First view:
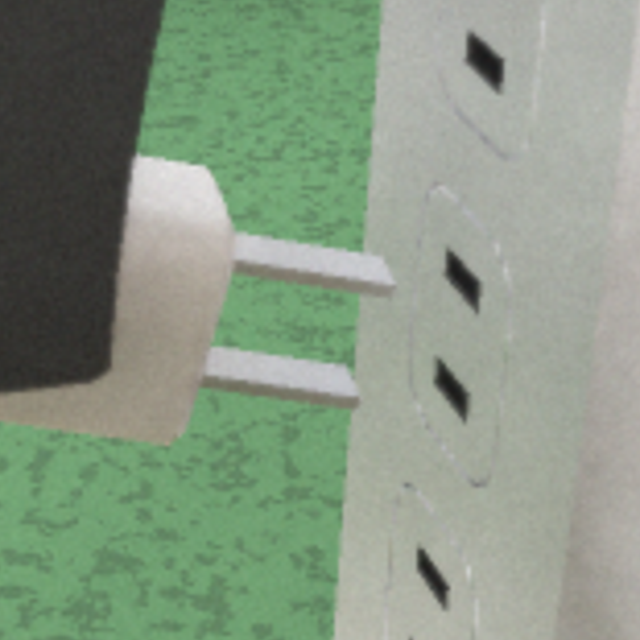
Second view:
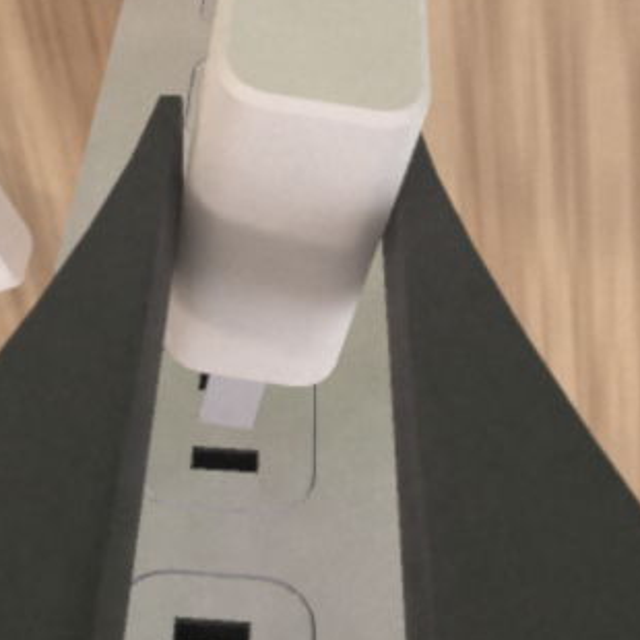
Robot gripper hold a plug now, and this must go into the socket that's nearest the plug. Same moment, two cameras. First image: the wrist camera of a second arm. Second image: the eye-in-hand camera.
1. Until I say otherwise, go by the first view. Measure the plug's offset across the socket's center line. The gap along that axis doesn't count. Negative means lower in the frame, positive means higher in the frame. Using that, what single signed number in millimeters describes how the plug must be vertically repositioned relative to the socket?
-1 mm

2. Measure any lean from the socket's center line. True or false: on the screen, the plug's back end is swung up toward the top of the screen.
True

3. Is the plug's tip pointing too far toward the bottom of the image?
Yes
